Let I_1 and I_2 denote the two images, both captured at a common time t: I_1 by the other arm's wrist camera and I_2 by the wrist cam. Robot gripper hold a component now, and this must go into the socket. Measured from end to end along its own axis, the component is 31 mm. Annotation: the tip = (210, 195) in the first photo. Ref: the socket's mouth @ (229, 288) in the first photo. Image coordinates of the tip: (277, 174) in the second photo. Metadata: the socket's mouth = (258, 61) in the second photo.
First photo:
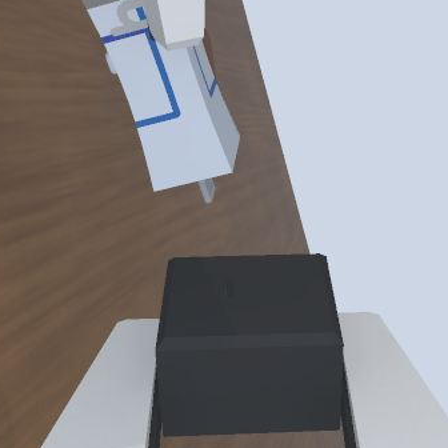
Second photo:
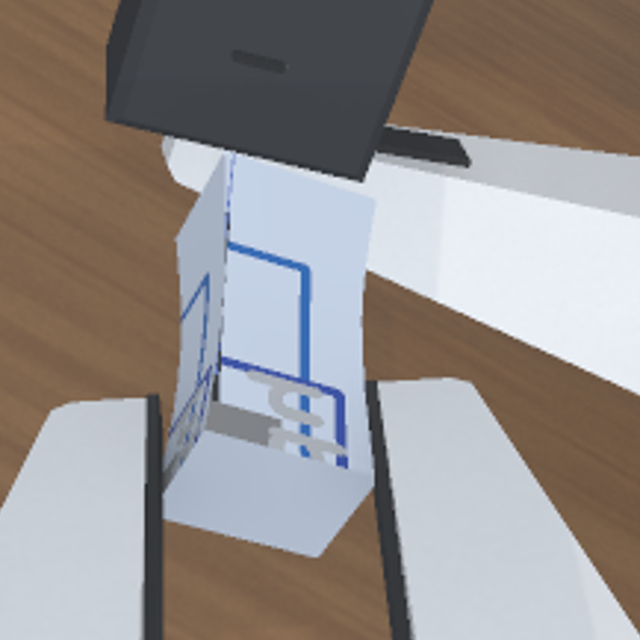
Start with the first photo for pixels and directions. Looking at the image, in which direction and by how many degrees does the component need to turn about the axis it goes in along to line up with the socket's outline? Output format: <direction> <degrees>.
counterclockwise 5

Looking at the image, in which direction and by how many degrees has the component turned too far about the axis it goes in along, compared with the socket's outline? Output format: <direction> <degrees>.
clockwise 5

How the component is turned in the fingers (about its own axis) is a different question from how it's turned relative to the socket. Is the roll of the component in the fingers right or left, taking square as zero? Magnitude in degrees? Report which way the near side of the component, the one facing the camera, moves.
25 deg left

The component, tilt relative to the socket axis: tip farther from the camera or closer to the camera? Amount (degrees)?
2 deg closer

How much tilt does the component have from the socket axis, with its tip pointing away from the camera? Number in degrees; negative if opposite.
-2

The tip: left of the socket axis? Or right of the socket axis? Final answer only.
left

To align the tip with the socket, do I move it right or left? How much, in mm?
2.0 mm right

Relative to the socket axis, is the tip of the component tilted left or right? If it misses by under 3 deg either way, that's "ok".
right

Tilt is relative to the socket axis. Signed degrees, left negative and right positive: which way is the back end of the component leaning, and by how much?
-15°

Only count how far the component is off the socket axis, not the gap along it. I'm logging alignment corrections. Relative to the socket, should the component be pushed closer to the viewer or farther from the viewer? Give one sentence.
It should be pushed farther from the viewer.

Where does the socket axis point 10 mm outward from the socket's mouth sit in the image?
(226, 227)

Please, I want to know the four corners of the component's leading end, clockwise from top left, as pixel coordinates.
(209, 188), (215, 187), (211, 202), (205, 204)

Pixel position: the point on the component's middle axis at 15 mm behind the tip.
(173, 90)

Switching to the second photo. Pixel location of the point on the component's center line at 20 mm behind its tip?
(268, 371)

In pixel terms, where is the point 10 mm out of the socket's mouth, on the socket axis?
(266, 117)

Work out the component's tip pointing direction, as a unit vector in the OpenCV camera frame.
[0.00, -0.72, 0.70]

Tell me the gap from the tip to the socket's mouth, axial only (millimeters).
15.4

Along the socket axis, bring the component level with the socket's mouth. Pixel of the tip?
(263, 84)

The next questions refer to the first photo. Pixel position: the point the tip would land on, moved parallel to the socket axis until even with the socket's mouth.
(215, 293)

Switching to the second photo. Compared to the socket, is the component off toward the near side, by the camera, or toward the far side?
Toward the far side, 2.3 mm.

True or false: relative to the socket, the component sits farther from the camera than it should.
True

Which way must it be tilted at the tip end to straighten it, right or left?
left

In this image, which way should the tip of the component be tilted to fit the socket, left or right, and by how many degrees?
Left, 8 degrees

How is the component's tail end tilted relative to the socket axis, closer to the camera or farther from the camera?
farther

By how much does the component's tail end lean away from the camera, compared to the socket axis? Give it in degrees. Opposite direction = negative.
13
